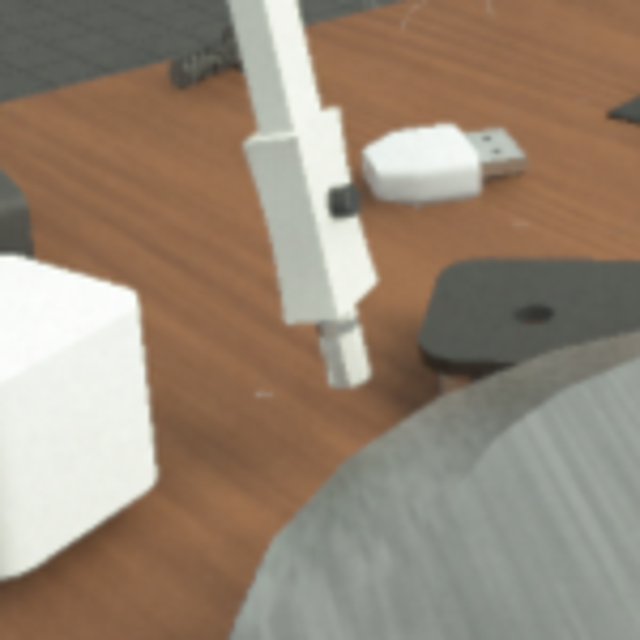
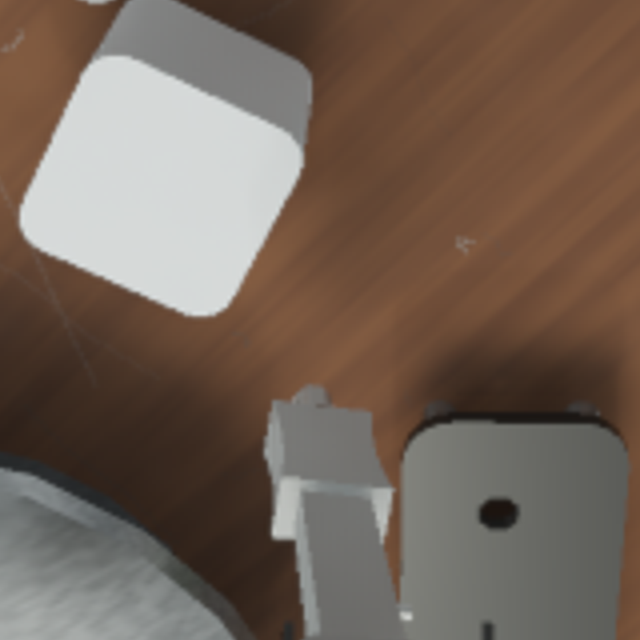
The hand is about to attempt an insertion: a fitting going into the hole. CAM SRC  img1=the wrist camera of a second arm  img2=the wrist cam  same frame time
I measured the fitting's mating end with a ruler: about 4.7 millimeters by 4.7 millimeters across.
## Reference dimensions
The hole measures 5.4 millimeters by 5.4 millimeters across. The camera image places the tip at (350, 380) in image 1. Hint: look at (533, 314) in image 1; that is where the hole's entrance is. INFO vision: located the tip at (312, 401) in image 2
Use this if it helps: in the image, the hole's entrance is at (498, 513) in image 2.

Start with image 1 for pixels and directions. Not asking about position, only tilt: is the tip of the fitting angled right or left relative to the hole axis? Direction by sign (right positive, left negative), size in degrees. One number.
10

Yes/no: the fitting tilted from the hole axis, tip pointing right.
yes

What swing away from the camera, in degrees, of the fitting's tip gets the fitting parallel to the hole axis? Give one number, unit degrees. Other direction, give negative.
9

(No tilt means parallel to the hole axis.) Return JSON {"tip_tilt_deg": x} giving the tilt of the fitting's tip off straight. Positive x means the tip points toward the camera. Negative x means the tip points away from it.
{"tip_tilt_deg": 9}

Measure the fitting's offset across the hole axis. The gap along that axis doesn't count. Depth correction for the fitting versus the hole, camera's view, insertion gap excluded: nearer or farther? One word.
farther

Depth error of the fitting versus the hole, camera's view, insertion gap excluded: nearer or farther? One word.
nearer
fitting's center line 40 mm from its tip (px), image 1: (278, 69)
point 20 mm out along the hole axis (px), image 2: (509, 610)
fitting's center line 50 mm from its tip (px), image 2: (346, 589)
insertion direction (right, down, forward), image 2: [-0.01, -0.38, 0.92]
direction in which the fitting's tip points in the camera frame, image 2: [-0.14, -0.20, 0.97]
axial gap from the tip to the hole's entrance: 3.6 mm
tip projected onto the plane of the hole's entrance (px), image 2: (313, 387)
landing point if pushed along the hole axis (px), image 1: (351, 405)

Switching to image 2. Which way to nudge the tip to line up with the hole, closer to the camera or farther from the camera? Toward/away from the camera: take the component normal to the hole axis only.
farther

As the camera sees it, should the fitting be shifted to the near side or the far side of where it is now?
the far side
